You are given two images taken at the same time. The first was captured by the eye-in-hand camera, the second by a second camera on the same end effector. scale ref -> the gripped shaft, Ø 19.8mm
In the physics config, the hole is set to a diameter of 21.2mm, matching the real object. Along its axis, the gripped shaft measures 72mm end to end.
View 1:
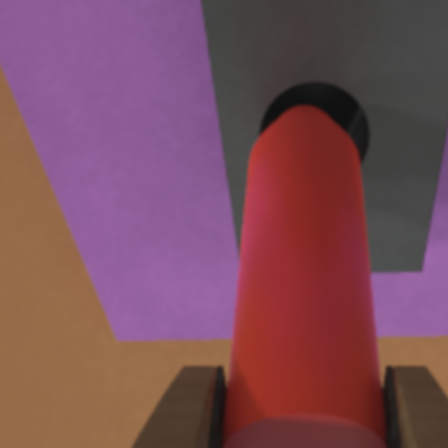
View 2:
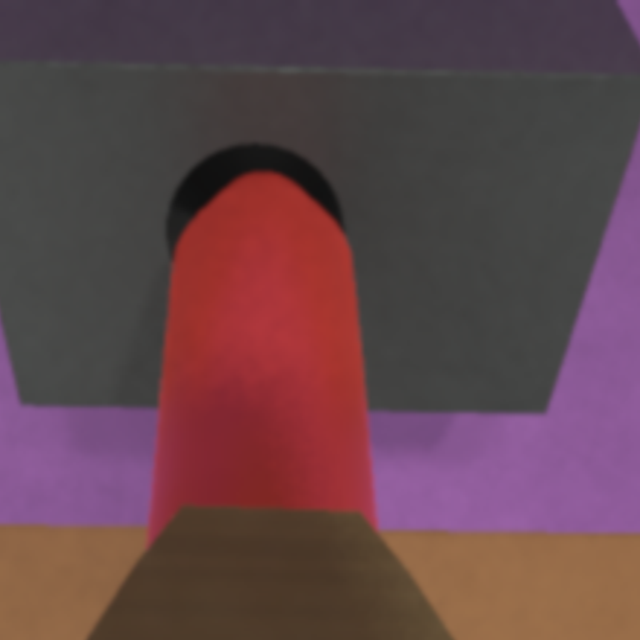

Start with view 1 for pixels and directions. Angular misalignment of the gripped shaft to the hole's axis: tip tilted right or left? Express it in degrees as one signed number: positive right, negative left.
-0.2
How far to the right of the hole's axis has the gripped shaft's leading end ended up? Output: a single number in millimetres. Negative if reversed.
-2
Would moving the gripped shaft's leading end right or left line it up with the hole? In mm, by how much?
right, 2 mm
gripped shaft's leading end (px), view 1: x=304, y=136
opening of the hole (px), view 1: x=314, y=140
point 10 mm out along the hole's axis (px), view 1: x=314, y=170
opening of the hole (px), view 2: x=255, y=237
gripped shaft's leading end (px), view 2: x=262, y=222
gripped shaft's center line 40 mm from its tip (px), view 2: x=262, y=452
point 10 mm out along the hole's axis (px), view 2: x=254, y=285
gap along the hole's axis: 0 mm
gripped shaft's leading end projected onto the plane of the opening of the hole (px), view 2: x=262, y=221
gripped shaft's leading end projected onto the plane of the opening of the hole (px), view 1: x=304, y=136
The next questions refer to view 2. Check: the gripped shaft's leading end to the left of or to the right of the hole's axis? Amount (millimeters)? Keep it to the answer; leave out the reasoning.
right, 1 mm
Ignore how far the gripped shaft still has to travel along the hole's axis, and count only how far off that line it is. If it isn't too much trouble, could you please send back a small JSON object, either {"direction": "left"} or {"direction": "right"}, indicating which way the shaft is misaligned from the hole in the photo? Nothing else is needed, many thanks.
{"direction": "right"}
